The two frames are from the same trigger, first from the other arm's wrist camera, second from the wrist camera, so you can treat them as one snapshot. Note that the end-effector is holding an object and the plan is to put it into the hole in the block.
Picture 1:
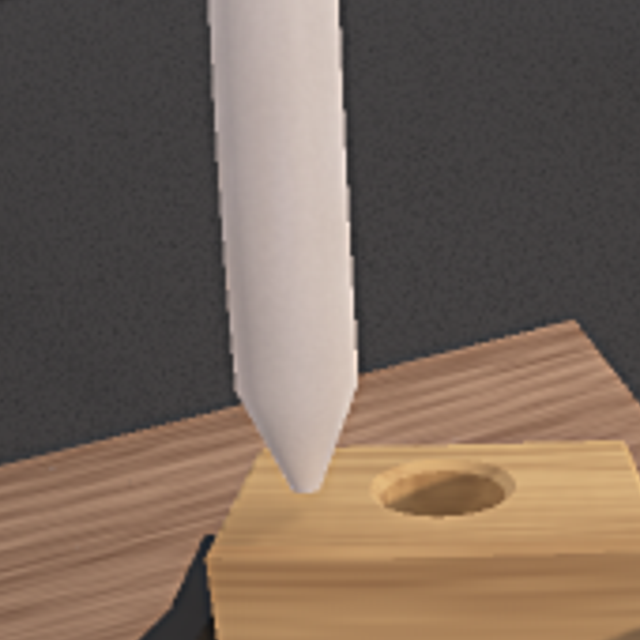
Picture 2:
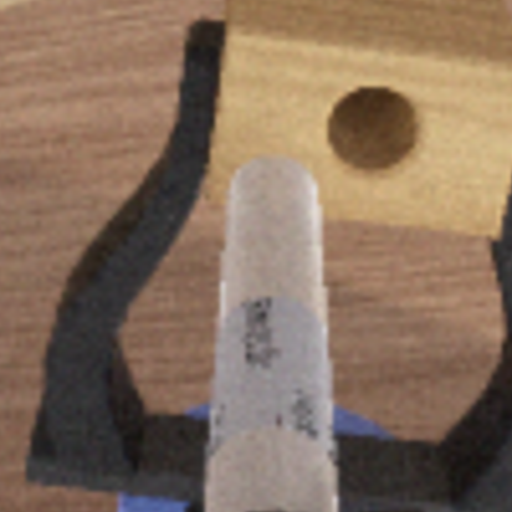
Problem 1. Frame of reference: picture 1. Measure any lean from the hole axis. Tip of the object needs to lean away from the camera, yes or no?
Yes
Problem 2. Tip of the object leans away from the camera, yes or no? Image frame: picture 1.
No
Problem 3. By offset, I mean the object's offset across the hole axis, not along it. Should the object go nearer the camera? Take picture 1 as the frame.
No
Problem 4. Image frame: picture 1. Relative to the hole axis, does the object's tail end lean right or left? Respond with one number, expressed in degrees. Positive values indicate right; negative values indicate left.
0
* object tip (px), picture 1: (306, 487)
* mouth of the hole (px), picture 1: (442, 485)
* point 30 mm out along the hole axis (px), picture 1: (433, 210)
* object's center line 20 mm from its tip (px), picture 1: (290, 297)
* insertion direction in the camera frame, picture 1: [0.03, 0.96, 0.26]
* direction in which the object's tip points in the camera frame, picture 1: [0.04, 0.97, 0.24]
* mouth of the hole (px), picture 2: (373, 132)
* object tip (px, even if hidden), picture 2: (273, 164)
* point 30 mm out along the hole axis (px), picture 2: (389, 225)
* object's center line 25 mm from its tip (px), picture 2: (272, 240)
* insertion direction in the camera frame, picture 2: [0.01, -0.47, 0.88]
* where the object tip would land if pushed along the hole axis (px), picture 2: (273, 157)
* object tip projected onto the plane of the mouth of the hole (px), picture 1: (308, 510)
